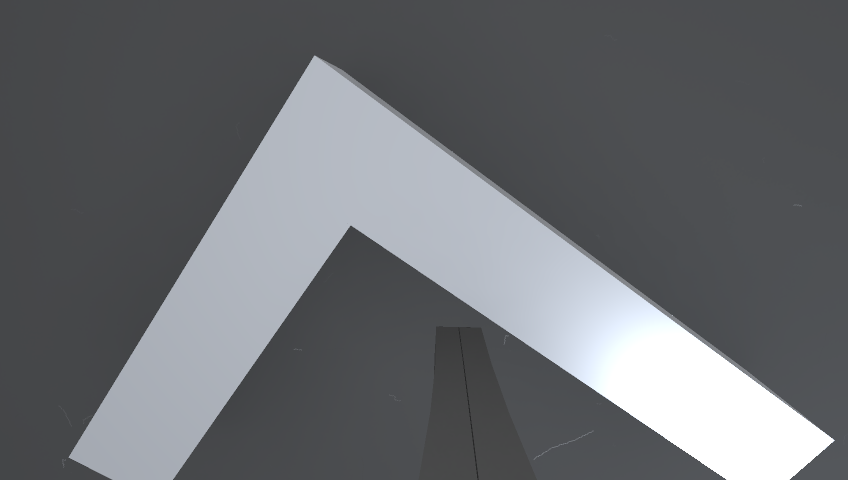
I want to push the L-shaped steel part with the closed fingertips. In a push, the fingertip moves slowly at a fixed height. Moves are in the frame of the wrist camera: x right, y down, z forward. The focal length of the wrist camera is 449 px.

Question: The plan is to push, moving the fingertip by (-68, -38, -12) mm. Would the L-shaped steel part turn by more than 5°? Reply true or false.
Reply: false

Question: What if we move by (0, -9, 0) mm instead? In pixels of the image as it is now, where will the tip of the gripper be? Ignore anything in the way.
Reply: (456, 299)

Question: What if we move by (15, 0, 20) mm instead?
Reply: (506, 322)

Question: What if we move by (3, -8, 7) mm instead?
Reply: (467, 299)

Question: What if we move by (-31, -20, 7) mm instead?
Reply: (334, 253)

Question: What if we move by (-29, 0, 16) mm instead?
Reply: (346, 325)

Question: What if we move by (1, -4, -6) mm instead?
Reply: (461, 324)
